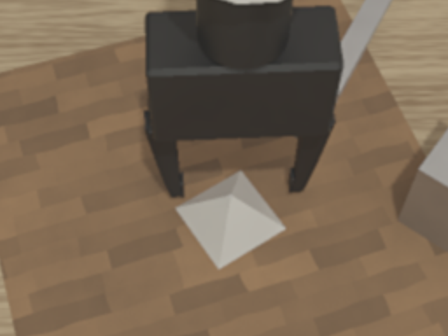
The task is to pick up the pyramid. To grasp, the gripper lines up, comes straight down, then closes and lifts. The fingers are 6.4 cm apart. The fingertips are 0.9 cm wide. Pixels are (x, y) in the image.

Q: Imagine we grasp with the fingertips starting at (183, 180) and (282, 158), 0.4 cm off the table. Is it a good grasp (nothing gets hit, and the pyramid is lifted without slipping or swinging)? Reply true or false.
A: false
